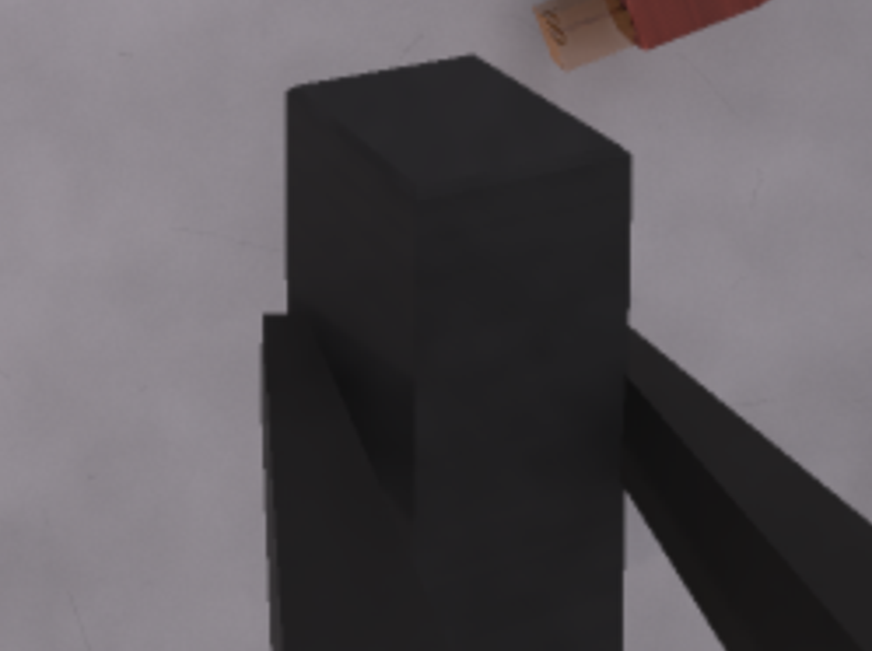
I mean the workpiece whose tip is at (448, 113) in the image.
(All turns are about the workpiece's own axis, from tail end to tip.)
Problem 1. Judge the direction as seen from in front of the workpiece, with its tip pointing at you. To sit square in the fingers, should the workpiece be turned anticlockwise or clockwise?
clockwise

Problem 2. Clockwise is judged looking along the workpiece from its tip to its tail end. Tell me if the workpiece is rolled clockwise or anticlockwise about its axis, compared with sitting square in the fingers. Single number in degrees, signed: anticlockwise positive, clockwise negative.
18

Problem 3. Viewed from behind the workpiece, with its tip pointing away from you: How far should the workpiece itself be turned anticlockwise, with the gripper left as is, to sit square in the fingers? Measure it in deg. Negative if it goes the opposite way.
18
